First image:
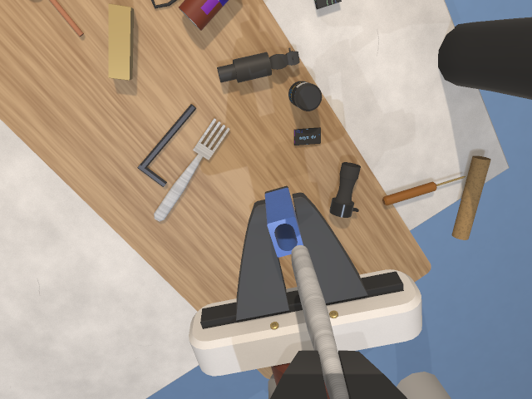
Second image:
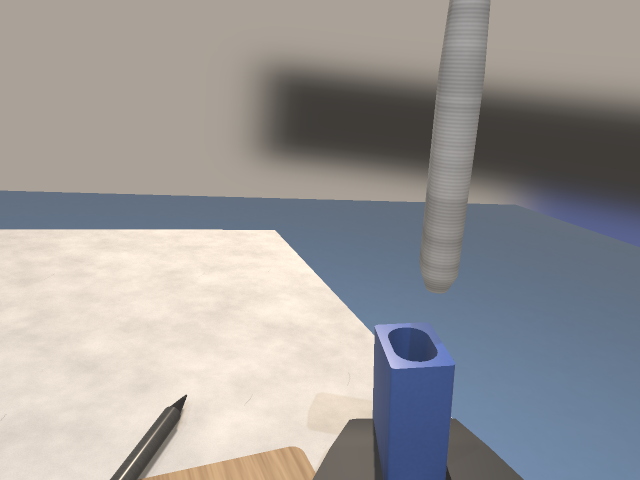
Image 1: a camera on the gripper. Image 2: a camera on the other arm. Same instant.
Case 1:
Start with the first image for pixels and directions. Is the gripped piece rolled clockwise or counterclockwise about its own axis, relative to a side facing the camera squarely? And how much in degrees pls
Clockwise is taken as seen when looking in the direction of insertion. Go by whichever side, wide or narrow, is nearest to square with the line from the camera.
12 deg clockwise
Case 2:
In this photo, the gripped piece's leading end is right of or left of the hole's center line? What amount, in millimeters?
4 mm right
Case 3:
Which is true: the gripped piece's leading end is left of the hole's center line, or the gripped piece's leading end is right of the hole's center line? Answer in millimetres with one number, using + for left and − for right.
-4
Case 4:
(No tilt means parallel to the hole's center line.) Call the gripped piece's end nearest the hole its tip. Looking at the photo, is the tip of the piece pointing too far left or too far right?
It's pointing too far left.
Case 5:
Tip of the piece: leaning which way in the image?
Left
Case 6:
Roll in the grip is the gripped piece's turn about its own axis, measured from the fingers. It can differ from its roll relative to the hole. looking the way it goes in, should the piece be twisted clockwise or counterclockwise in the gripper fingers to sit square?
clockwise
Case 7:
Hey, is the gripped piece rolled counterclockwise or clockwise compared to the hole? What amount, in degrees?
12 deg clockwise
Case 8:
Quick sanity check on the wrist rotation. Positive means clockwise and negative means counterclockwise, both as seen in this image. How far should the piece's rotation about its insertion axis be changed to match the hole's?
-12°
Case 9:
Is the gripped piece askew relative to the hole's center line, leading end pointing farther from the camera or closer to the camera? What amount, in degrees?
2 deg closer
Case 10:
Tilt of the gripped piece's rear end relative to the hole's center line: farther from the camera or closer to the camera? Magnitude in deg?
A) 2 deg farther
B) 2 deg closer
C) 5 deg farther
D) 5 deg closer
A
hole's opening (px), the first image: (286, 237)
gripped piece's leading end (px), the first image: (298, 252)
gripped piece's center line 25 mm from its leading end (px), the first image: (308, 289)
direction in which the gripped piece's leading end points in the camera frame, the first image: [-0.08, -0.42, 0.91]
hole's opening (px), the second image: (412, 343)
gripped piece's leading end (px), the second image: (435, 285)
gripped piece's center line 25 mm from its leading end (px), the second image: (449, 164)
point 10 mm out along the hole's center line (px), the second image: (414, 301)
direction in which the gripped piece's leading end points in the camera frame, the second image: [-0.02, 0.94, 0.34]
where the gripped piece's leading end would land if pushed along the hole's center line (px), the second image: (432, 345)
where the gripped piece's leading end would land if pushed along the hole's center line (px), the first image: (295, 237)
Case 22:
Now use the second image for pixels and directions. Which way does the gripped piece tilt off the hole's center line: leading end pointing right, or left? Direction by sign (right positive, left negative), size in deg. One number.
-3
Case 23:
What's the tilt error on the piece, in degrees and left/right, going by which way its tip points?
3° left
